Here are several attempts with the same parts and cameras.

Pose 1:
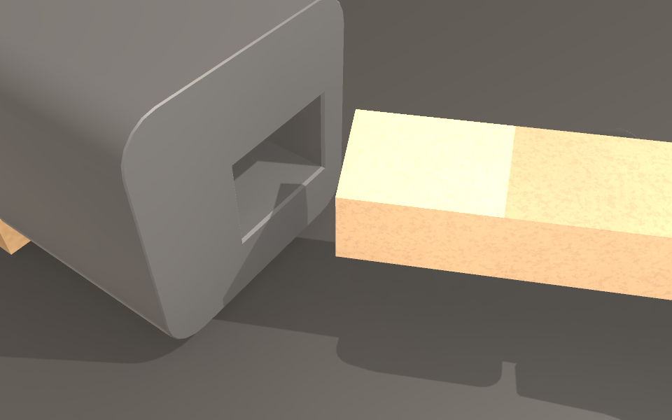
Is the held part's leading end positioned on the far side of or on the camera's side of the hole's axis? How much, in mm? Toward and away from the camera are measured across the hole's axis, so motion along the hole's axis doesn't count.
Camera's side, 1.7 mm
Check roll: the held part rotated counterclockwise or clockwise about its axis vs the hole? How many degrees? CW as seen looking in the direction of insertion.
Counterclockwise, 3 deg

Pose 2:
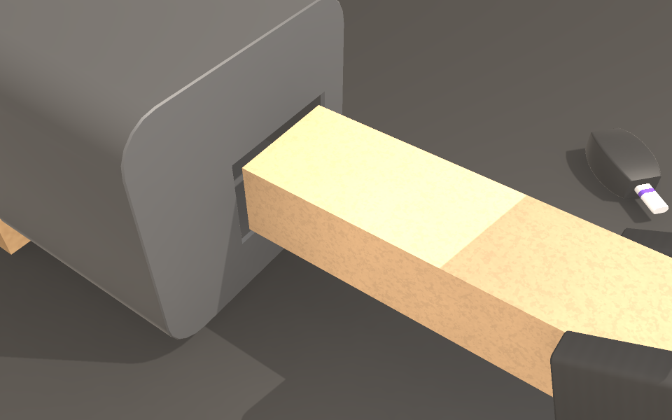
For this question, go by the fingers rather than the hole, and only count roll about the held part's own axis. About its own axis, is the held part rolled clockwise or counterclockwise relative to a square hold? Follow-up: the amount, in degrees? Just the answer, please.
Counterclockwise, 11 deg
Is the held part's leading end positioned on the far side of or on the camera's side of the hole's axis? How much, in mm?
Camera's side, 0.2 mm
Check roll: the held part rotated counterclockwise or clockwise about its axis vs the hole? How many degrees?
0 deg

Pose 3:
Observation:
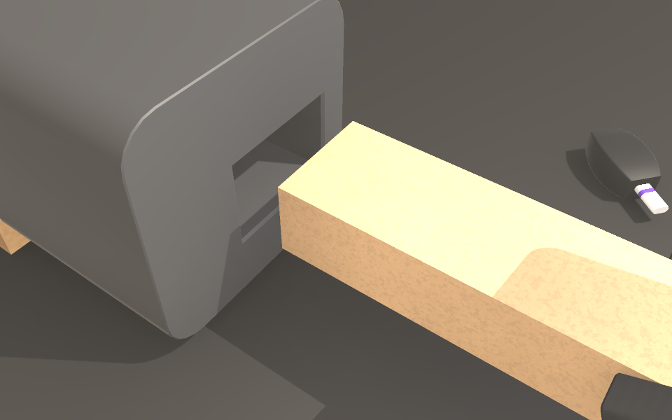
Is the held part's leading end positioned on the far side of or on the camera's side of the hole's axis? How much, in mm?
0.0 mm
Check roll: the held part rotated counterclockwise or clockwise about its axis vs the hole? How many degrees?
0 deg

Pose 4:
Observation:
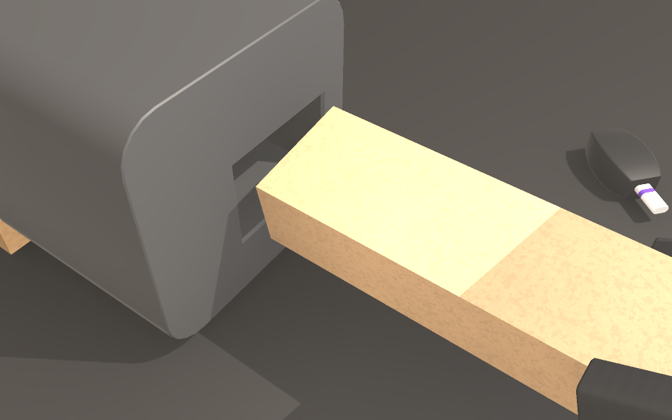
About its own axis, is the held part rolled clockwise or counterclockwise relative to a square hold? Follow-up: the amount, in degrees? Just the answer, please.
Counterclockwise, 17 deg
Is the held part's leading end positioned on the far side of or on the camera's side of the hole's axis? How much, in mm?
Camera's side, 2.2 mm
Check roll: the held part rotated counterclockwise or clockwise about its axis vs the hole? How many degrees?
Counterclockwise, 10 deg

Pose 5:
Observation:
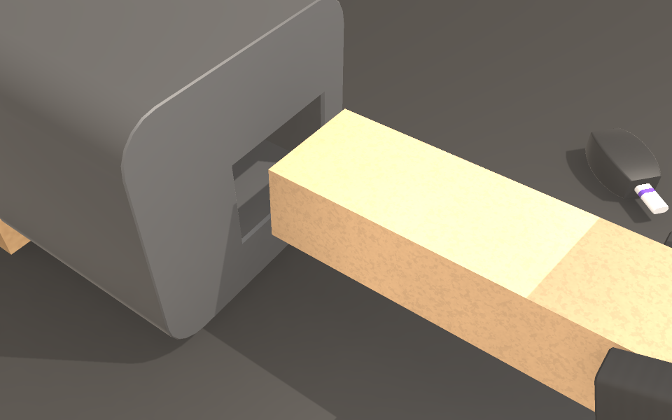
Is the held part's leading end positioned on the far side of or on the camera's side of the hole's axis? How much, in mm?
Camera's side, 2.2 mm
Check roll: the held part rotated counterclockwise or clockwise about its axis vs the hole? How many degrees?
Clockwise, 2 deg

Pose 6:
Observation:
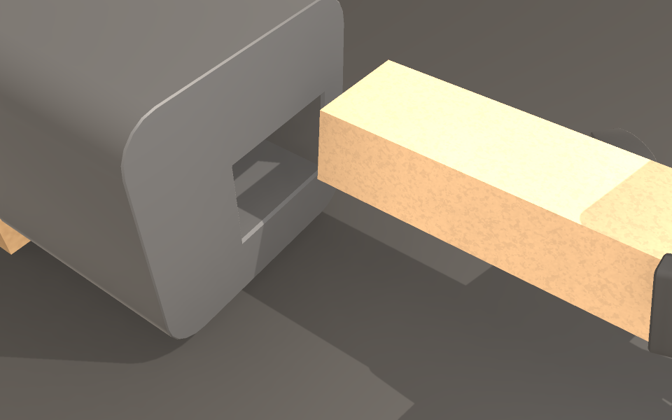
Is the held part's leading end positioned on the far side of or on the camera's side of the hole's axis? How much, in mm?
Far side, 6.1 mm
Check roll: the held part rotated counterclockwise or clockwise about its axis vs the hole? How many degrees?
Clockwise, 4 deg

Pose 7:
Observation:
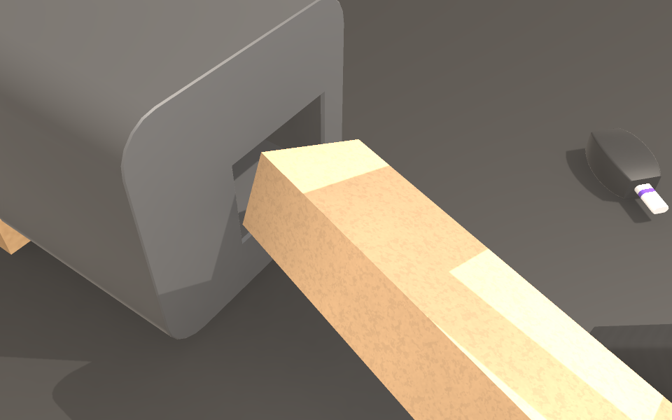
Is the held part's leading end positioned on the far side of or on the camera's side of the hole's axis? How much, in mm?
Camera's side, 2.6 mm
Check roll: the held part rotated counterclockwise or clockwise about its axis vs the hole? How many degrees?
Clockwise, 19 deg

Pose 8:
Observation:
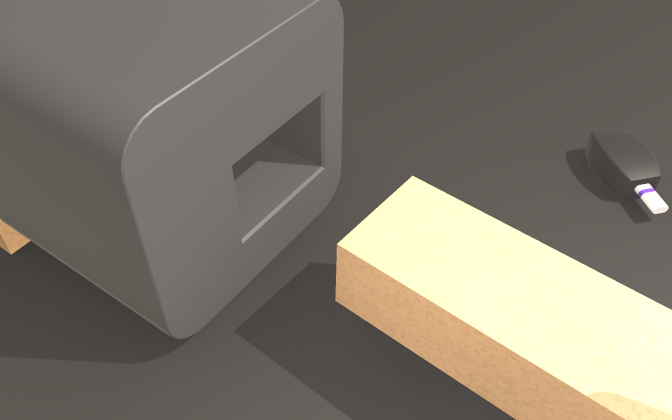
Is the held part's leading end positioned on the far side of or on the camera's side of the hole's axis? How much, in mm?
Far side, 6.9 mm
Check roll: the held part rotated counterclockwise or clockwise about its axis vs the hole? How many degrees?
Clockwise, 1 deg
